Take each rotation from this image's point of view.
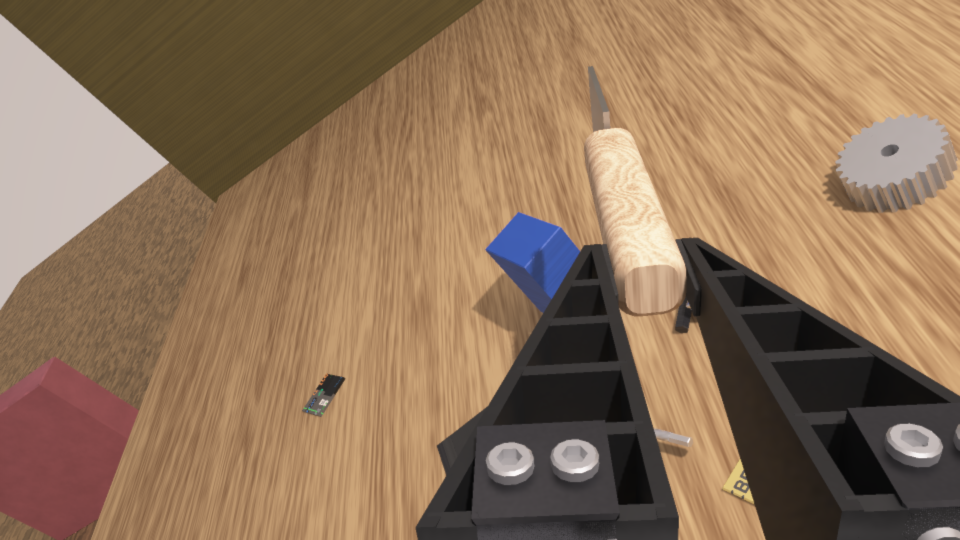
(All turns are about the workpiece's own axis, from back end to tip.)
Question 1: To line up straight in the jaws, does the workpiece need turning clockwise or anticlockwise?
Clockwise
